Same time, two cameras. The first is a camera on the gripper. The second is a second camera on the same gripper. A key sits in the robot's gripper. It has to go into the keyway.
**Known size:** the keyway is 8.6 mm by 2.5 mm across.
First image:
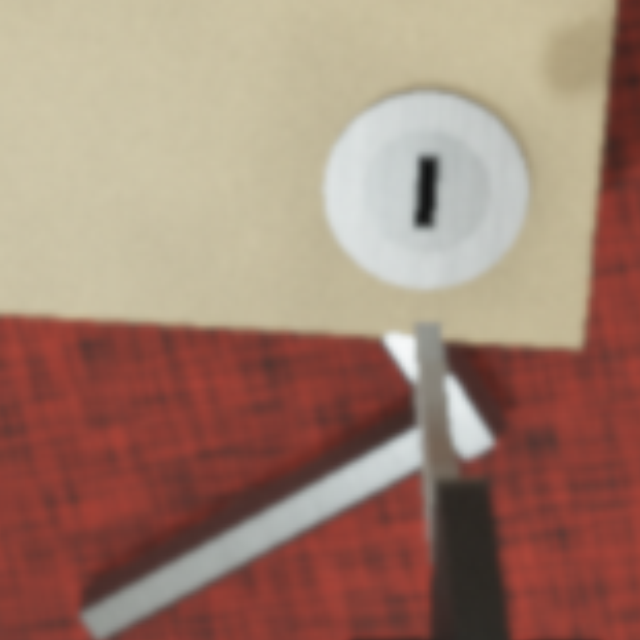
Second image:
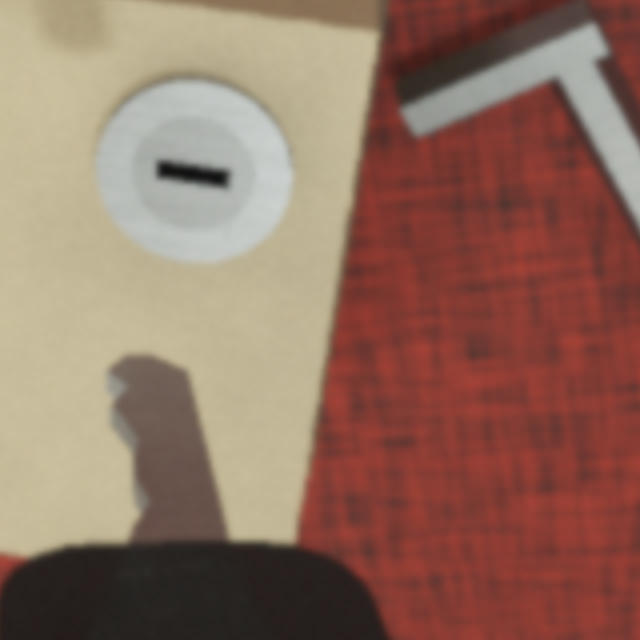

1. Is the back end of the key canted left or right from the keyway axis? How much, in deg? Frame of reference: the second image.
right, 12°
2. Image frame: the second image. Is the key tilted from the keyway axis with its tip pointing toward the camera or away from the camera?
away
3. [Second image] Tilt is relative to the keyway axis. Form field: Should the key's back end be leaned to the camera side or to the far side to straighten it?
The back end should be leaned 7° to the far side.
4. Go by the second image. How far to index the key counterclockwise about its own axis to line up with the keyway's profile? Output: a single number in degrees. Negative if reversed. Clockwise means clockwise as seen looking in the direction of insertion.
-3
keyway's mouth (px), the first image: [426, 192]
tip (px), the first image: [426, 333]
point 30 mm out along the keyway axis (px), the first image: [425, 280]
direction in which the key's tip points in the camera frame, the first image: [-0.08, -0.45, 0.89]
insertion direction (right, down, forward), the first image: [-0.02, -0.24, 0.97]
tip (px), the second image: [138, 365]
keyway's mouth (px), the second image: [193, 174]
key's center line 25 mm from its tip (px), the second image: [167, 519]
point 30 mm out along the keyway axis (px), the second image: [157, 295]
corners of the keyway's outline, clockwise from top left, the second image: [157, 158], [231, 169], [229, 189], [154, 178]
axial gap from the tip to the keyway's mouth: 43 mm
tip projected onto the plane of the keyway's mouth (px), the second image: [193, 173]
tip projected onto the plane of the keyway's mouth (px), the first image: [427, 192]
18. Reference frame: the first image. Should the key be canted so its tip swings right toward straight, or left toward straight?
Right
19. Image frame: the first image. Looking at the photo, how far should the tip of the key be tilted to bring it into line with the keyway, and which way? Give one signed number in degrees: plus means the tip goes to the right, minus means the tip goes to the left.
4°
